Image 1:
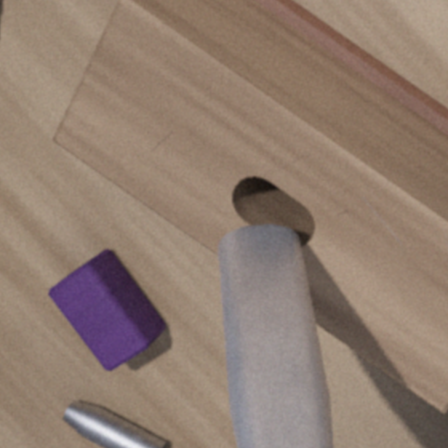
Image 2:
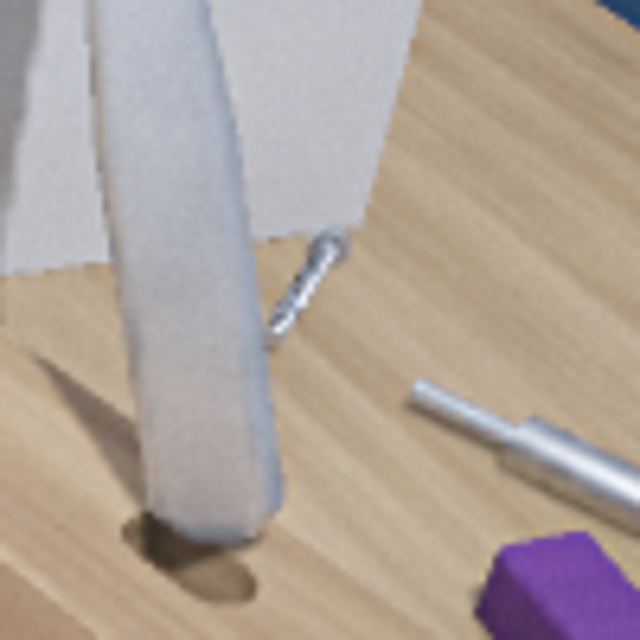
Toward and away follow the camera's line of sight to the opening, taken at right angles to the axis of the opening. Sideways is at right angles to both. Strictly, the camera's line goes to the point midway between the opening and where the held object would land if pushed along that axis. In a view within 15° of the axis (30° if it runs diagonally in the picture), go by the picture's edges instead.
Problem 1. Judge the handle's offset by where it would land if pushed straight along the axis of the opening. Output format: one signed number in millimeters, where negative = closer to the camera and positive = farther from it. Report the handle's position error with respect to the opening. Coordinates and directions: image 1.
5.2
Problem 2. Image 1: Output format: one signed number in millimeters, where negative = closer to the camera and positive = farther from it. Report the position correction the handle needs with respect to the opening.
-5.2
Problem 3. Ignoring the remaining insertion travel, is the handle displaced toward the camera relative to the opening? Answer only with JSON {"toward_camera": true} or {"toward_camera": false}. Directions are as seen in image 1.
{"toward_camera": false}
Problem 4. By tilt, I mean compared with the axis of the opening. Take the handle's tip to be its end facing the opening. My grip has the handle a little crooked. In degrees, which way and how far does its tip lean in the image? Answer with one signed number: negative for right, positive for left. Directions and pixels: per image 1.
24°
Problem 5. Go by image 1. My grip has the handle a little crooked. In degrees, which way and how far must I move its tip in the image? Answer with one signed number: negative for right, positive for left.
-24°
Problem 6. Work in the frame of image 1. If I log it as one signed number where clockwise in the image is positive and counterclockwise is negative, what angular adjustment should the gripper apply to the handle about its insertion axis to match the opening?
31°
